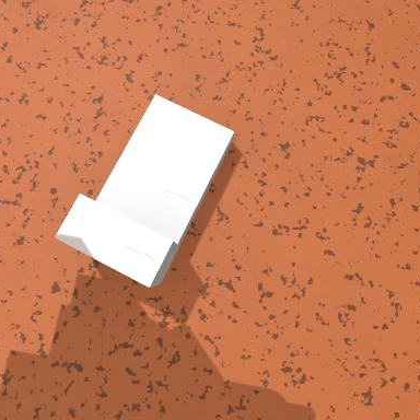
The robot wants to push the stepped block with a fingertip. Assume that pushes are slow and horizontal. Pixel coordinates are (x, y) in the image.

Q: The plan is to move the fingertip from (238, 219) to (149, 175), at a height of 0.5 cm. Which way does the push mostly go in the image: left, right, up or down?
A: left

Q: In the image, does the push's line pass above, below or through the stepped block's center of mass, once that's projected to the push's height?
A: Above it

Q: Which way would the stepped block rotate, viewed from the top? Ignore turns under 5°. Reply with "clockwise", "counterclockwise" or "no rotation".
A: counterclockwise
